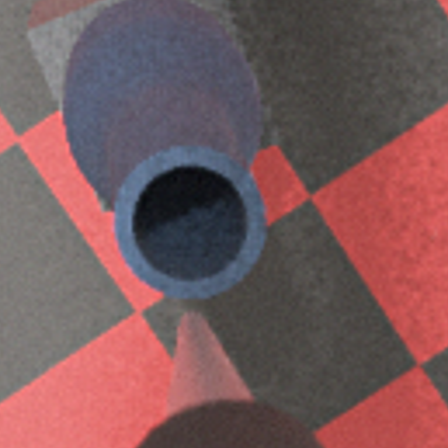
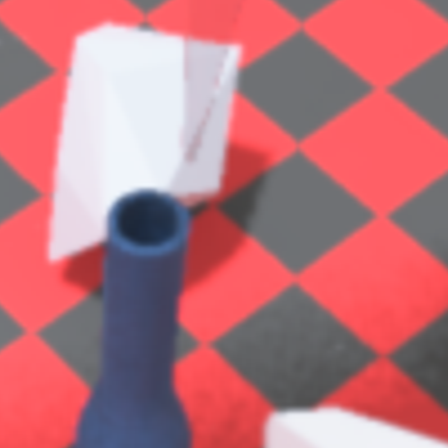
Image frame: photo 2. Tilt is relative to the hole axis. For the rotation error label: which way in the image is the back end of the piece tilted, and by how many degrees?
Right, 2.5°
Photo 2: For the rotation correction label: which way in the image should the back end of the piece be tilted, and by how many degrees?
Left, 2.5°
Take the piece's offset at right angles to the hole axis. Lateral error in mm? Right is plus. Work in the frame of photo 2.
6.0 mm
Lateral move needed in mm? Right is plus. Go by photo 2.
-6.0 mm
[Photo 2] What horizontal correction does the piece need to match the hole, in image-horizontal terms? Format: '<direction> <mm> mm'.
left 6.0 mm
